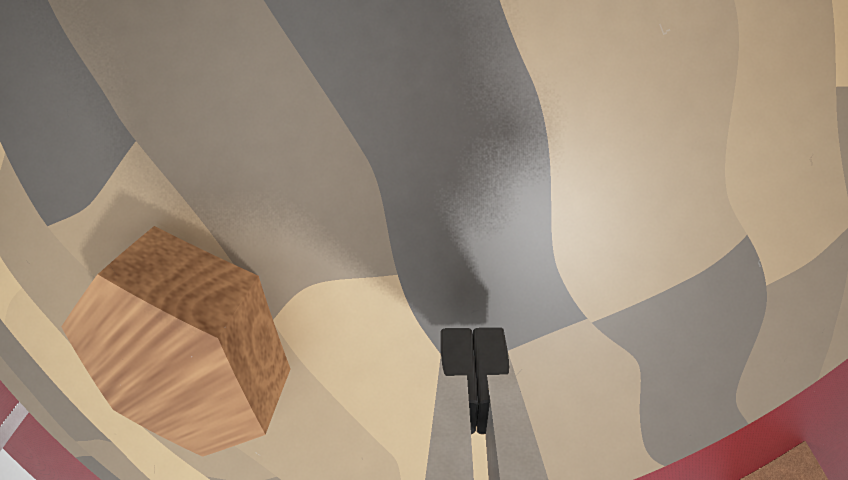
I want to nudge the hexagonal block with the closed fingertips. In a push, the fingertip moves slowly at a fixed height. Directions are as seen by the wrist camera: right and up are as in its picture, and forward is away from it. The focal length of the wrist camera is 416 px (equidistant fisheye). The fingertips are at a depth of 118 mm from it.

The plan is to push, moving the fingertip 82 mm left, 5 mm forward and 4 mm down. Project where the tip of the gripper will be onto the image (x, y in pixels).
(219, 345)

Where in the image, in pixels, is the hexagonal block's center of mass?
(173, 351)

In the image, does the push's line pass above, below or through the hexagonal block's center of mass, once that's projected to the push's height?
Through it

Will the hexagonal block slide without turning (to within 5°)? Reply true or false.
true

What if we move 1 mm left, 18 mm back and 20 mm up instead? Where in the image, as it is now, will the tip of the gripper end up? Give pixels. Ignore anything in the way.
(477, 284)

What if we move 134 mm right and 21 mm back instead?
(831, 323)
